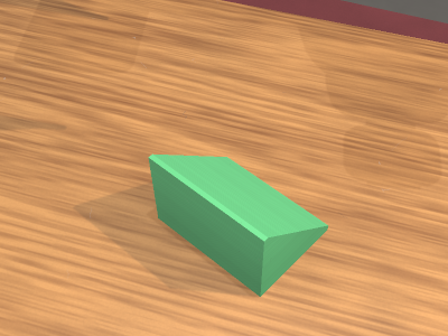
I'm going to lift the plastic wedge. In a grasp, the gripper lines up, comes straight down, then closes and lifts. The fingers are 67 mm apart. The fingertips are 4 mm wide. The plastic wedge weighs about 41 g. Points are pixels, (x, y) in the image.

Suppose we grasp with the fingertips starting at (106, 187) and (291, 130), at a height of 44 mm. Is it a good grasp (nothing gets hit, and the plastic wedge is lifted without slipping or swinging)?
No.
